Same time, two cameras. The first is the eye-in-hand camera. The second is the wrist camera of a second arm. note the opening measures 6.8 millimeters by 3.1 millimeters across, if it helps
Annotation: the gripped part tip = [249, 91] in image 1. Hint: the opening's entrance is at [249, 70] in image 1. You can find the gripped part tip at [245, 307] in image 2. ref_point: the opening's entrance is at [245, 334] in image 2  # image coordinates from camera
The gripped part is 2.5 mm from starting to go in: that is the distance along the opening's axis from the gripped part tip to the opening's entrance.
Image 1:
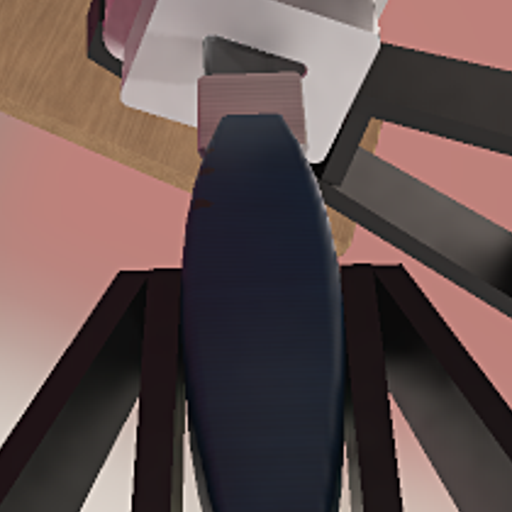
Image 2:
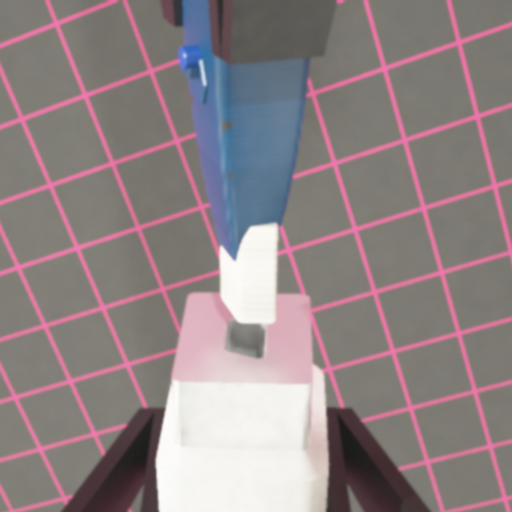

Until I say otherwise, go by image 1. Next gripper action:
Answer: Roll the gripped part 22.4° clockwise, as seen from its tail end. Then guide it straight in.
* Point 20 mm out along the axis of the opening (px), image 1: [255, 265]
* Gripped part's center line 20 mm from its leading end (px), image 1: [260, 296]
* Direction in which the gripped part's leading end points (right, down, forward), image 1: [-0.01, -0.57, 0.82]
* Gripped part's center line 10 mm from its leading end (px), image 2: [245, 186]
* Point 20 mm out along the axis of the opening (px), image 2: [245, 80]
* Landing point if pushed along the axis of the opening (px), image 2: [245, 334]
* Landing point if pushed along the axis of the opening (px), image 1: [249, 70]
